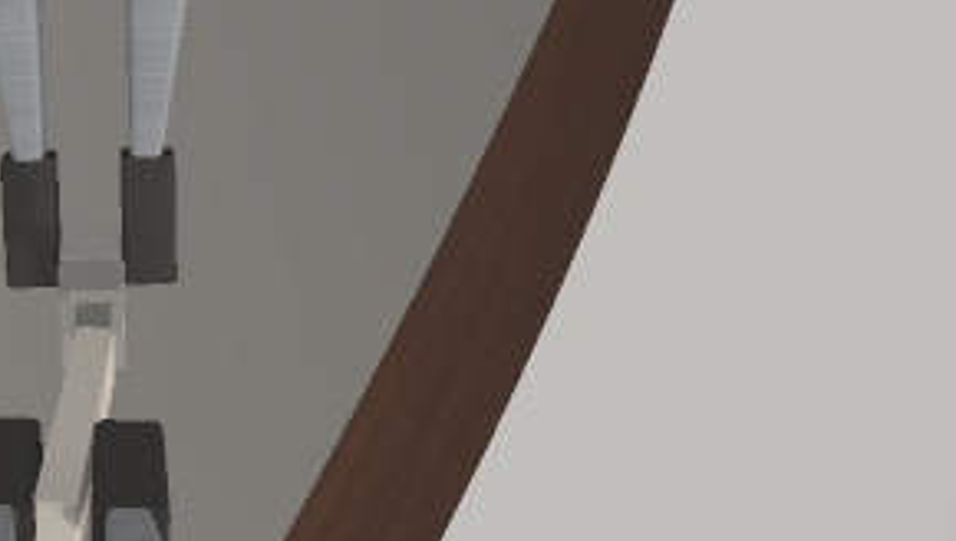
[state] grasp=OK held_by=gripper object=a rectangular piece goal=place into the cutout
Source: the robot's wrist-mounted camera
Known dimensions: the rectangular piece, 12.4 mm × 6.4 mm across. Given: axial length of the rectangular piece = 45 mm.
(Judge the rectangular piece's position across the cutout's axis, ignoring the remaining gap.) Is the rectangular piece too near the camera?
Yes

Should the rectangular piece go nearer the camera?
No

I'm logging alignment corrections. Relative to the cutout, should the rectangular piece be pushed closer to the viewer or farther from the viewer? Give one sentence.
It should be pushed farther from the viewer.

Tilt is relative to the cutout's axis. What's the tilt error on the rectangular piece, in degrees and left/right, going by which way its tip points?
7.2° right

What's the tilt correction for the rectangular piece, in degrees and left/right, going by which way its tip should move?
7.2° left
